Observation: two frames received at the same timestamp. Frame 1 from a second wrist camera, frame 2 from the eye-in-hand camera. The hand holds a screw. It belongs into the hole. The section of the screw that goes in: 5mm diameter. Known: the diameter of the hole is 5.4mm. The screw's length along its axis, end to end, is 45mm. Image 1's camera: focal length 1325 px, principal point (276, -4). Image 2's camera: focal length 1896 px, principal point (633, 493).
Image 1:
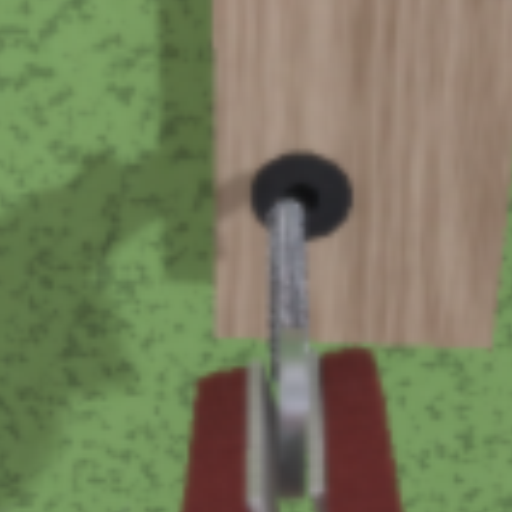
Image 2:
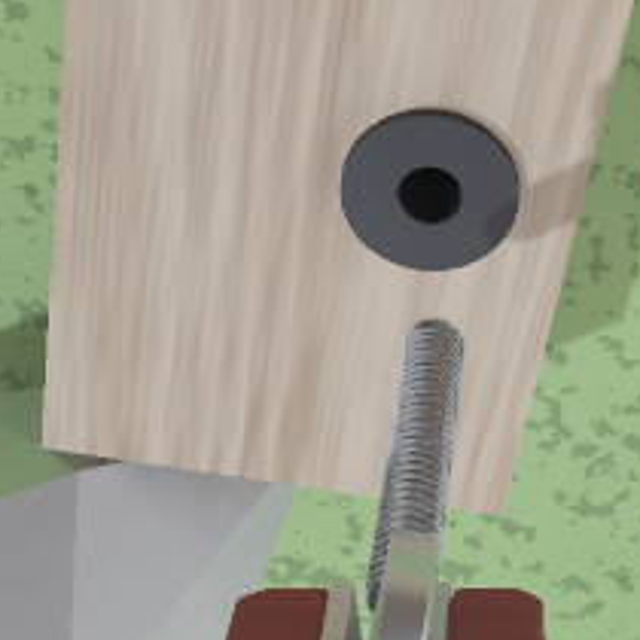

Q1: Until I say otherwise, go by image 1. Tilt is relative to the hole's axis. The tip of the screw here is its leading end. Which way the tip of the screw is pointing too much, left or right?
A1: It points too much to the left.

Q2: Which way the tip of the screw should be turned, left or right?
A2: It should be turned to the right.

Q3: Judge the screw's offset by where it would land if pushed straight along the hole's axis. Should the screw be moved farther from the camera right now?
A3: Yes

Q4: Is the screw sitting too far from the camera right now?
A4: No
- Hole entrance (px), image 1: (301, 199)
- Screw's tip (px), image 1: (286, 213)
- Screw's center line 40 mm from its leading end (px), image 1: (291, 429)
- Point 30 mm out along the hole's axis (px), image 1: (294, 339)
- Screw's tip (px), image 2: (435, 340)
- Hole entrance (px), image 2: (430, 196)
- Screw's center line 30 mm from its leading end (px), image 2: (400, 591)
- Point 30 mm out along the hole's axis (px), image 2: (417, 413)
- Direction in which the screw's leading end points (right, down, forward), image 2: [0.00, -0.64, 0.77]
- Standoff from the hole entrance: 11.9 mm
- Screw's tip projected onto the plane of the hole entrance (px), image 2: (439, 260)
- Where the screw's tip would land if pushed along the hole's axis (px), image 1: (289, 164)
